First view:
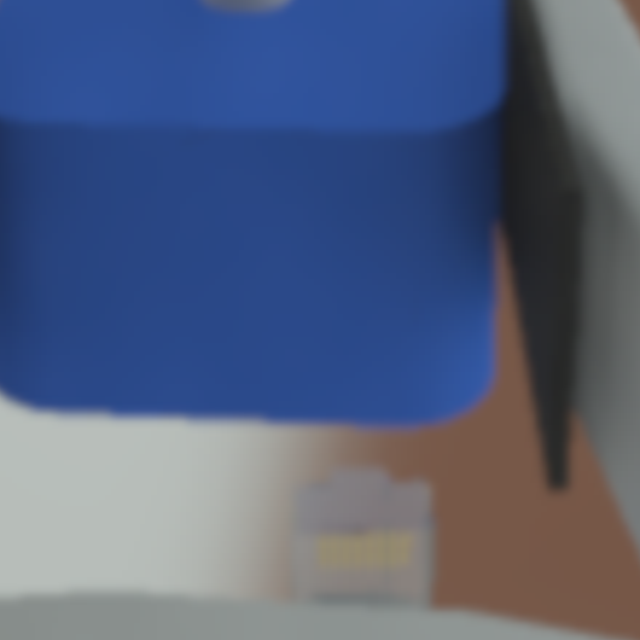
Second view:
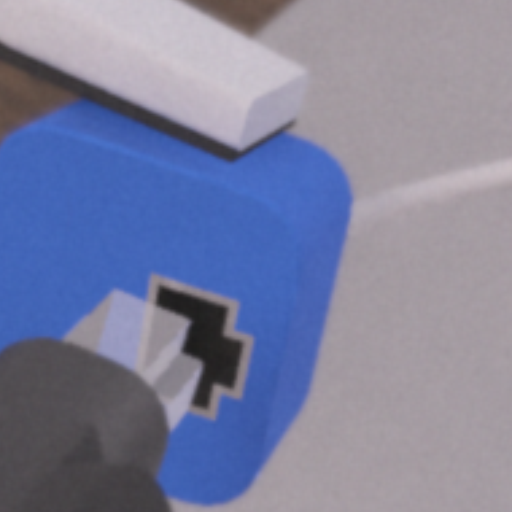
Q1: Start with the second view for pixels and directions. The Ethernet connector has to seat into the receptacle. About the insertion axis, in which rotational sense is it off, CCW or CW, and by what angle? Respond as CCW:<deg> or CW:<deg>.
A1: CW:6

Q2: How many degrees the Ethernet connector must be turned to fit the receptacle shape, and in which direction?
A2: 6° counterclockwise

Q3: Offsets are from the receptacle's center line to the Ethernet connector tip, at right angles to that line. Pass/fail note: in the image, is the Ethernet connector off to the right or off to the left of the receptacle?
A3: Off to the right

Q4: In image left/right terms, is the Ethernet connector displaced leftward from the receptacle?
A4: No

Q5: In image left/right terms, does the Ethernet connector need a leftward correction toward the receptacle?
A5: Yes

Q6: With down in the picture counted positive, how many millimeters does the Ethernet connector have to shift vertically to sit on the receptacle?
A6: 7 mm

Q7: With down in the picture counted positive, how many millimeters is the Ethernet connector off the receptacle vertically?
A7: -7 mm
